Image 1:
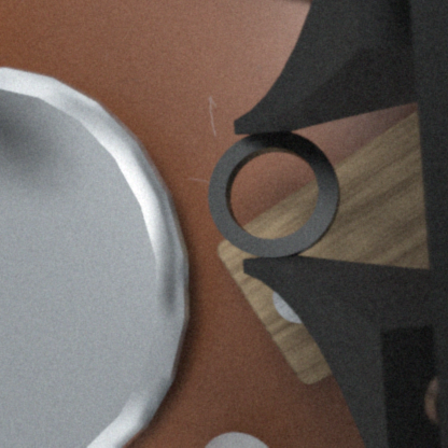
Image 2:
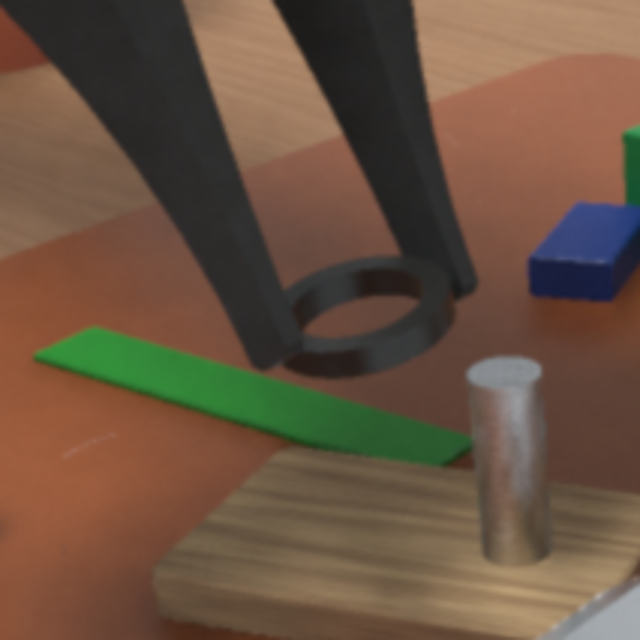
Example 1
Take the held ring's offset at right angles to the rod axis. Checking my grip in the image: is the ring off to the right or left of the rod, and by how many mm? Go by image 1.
Left, 2.4 mm

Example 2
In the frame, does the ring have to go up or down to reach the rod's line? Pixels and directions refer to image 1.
It has to go down in the frame.

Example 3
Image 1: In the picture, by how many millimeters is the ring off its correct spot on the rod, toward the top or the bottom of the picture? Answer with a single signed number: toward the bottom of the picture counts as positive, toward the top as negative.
-22.0 mm

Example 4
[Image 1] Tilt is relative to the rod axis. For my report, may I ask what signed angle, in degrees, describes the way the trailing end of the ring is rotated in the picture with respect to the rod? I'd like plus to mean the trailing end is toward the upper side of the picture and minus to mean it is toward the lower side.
+9.6°

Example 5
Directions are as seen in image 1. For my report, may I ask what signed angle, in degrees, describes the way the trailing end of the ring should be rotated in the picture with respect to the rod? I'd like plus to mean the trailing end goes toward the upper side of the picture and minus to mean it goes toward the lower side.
-9.6°
